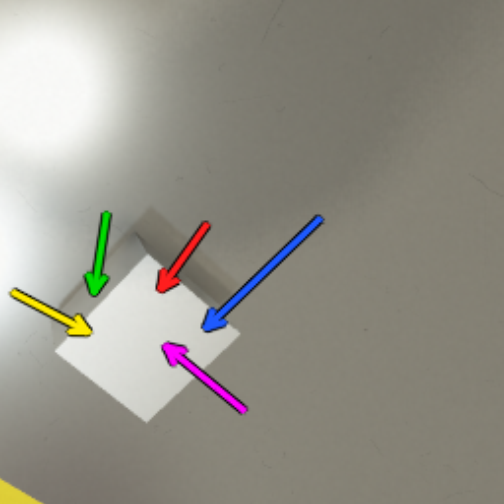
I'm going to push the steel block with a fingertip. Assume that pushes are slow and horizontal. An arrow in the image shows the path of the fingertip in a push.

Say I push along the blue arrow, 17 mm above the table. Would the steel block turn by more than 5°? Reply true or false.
true
